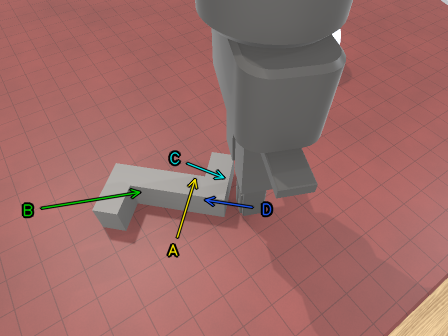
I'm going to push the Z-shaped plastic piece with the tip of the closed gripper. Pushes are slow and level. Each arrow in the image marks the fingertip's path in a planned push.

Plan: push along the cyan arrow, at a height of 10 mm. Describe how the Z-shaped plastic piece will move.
It slides, and turns clockwise by about 15° (seen from above).
